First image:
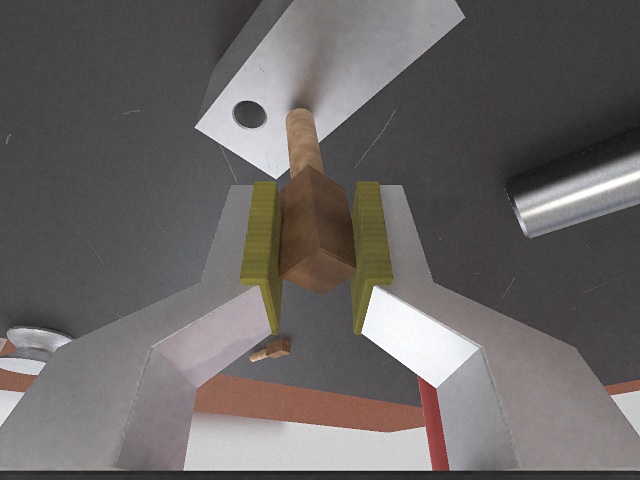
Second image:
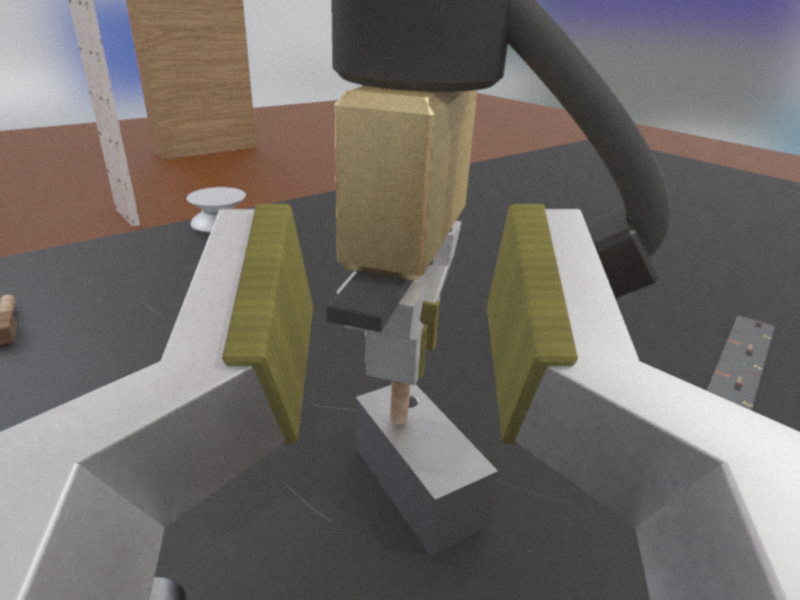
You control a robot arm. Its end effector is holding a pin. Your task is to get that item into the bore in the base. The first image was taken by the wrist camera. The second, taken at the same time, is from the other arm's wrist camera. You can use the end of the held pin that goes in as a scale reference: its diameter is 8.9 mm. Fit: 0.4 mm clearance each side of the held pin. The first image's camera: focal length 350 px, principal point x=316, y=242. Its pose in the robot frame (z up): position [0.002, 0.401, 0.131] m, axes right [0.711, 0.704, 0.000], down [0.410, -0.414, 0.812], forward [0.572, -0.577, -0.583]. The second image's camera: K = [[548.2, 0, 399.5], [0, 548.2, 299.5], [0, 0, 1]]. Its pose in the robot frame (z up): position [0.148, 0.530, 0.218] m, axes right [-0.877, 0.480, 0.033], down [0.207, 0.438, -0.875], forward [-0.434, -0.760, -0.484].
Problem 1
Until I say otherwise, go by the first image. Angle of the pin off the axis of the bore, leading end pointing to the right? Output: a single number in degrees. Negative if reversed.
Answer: -6

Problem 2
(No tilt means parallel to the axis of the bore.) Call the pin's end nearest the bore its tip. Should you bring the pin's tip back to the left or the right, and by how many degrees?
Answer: The right, 6°

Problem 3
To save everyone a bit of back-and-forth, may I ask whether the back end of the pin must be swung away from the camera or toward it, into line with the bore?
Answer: Away

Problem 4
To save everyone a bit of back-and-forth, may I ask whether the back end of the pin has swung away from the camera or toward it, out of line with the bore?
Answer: Toward
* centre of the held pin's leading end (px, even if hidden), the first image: x=299, y=119
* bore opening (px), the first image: x=249, y=116
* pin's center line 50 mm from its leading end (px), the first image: x=317, y=246
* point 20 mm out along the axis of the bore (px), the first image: x=241, y=159
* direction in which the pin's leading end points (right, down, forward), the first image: [-0.11, -0.78, 0.61]
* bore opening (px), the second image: x=408, y=401
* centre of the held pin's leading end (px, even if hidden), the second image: x=398, y=419
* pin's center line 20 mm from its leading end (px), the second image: x=400, y=389
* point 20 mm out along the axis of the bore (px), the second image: x=410, y=369
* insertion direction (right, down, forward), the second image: [-0.03, 0.87, 0.48]
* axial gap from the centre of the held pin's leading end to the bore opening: 0.5 mm
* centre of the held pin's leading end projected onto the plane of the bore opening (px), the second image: x=398, y=419
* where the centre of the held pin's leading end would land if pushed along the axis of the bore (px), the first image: x=299, y=118
